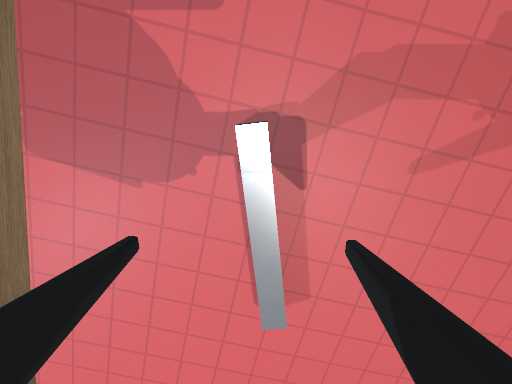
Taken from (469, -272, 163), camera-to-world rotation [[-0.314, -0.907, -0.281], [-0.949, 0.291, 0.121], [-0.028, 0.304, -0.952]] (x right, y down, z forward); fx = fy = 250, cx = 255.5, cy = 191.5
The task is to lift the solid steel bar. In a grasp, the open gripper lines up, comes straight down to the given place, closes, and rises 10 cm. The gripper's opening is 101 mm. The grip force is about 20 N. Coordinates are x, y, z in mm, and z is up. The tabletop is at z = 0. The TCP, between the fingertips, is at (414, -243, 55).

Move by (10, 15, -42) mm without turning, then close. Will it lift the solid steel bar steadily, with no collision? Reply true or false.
false

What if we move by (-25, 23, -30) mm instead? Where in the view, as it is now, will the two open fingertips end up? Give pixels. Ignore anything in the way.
(145, 262) and (302, 265)

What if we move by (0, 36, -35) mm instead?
(114, 230) and (271, 233)

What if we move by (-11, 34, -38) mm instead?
(127, 241) and (280, 244)
